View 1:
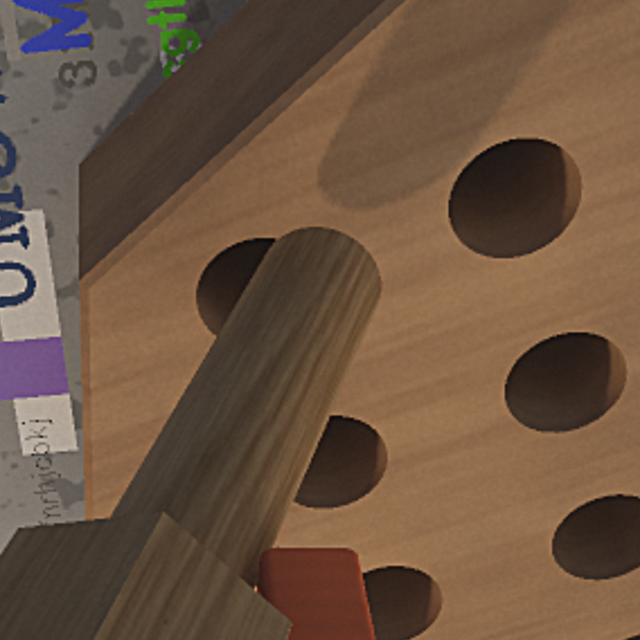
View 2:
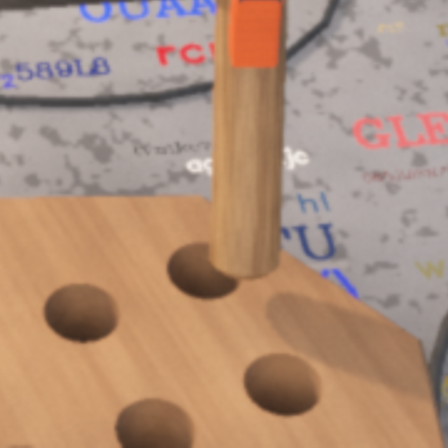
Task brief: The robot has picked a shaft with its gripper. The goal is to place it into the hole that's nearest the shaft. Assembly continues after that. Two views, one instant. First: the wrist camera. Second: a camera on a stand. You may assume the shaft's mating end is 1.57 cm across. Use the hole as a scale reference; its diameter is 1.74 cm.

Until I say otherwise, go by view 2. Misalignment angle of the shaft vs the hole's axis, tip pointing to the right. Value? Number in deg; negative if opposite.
5
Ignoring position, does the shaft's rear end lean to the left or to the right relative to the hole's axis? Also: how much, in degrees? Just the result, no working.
5° left
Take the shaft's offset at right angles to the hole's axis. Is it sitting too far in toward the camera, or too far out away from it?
Too far in toward the camera
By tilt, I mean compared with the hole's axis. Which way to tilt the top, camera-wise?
Toward the camera.
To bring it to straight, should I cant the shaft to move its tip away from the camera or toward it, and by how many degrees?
Tip away from the camera, 21°
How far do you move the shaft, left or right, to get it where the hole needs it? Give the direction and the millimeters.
9.0 mm left
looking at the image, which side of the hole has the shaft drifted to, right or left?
right
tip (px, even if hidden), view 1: (324, 275)
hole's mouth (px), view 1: (259, 294)
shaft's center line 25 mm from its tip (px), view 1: (272, 375)
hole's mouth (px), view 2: (204, 270)
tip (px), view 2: (244, 267)
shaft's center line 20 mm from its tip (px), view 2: (246, 187)
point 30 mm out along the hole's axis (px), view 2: (214, 180)
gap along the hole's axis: 8.8 mm
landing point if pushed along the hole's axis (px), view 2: (241, 293)
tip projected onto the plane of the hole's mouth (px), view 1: (314, 243)
